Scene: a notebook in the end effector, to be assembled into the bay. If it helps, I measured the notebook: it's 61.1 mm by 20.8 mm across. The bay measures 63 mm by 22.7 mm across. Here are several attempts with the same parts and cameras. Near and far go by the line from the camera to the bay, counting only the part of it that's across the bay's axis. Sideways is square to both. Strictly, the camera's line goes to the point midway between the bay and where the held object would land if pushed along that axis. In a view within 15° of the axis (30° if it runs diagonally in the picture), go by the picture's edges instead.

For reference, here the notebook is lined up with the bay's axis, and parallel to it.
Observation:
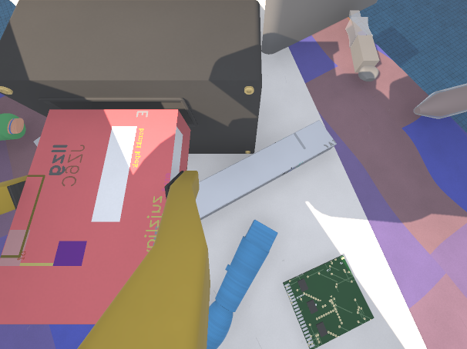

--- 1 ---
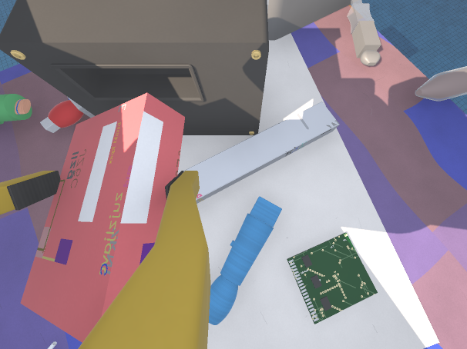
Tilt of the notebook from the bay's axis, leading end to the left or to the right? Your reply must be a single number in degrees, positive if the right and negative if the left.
1.1

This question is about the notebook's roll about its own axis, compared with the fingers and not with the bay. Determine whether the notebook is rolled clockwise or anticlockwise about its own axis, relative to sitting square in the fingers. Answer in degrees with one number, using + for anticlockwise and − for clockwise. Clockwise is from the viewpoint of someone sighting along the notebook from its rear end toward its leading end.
27.9

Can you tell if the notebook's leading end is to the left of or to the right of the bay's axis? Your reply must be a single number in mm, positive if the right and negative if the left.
-1

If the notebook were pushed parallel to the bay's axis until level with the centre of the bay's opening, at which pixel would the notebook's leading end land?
(134, 89)

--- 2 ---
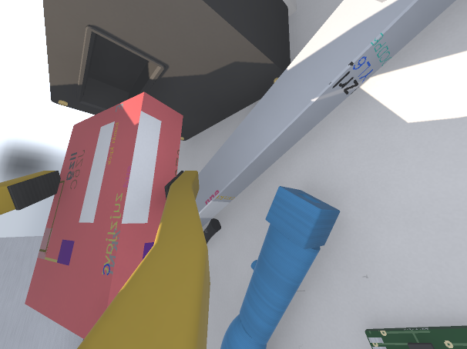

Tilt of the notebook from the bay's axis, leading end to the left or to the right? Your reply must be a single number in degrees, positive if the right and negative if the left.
-0.2

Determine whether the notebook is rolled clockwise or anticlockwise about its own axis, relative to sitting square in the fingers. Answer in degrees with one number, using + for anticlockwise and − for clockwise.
28.0

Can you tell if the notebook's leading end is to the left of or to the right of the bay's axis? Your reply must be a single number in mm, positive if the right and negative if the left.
8

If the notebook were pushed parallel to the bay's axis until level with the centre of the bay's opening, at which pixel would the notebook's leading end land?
(131, 92)

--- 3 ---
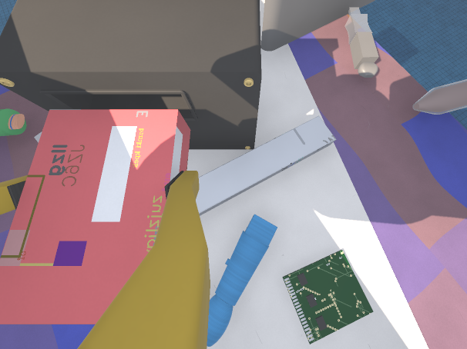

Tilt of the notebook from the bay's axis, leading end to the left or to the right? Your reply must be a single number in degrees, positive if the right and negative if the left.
-0.1

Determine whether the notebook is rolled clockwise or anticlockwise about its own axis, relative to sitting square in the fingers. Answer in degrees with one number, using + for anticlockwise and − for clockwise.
0.0

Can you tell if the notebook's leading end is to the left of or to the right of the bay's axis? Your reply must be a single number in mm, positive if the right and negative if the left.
0

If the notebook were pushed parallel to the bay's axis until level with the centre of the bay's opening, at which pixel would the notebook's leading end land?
(129, 109)

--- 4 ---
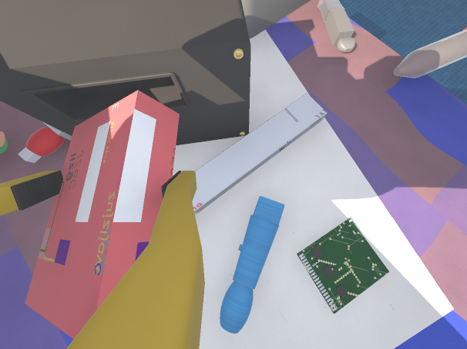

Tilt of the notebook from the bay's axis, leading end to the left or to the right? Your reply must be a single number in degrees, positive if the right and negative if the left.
7.1

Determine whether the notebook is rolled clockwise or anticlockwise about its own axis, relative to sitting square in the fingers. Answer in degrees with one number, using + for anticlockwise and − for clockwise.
30.5

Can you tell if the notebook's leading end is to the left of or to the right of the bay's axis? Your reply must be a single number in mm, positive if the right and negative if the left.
3

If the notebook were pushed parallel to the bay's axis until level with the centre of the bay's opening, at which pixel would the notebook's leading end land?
(124, 106)

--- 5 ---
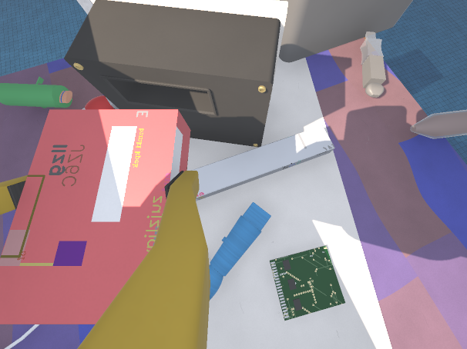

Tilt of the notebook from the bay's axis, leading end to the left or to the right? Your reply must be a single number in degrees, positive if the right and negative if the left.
-7.3

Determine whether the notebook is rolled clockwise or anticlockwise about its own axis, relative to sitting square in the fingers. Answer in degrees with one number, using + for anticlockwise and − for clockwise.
0.0

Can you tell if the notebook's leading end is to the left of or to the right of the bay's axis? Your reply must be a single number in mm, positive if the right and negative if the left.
-13

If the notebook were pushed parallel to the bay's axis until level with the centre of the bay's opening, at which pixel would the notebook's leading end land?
(143, 77)

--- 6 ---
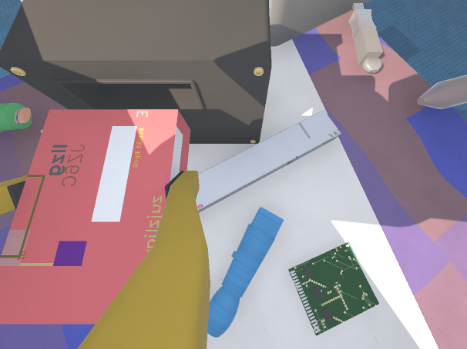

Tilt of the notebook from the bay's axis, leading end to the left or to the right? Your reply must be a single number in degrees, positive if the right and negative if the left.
0.0

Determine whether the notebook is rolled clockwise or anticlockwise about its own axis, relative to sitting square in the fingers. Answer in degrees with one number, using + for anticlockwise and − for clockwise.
0.0

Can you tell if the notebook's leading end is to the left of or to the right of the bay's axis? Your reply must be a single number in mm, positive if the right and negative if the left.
-3

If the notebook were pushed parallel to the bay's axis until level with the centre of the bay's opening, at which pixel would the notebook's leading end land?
(131, 101)

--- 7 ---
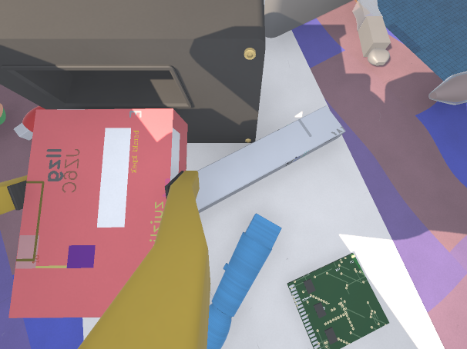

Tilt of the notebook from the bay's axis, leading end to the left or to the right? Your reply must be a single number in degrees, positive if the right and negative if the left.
-6.1

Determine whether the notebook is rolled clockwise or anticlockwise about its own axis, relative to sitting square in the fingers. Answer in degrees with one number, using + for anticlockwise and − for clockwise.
0.0

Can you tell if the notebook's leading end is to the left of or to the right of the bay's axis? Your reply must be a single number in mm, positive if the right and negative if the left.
6

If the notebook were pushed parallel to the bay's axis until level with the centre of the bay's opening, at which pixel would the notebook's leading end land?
(123, 103)
